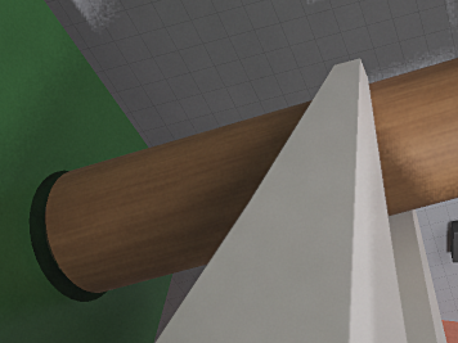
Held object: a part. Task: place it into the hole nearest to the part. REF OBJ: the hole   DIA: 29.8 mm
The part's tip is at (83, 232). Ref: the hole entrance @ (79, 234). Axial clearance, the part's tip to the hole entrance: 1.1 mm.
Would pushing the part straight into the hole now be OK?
Yes. It's lined up and straight, so guide it straight in.

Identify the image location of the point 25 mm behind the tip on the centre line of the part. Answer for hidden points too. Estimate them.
(186, 203)

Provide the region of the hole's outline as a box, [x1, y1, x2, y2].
[29, 170, 120, 301]

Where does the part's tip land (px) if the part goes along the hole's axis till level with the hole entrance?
(78, 233)

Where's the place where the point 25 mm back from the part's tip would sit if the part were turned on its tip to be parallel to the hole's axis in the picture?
(186, 203)
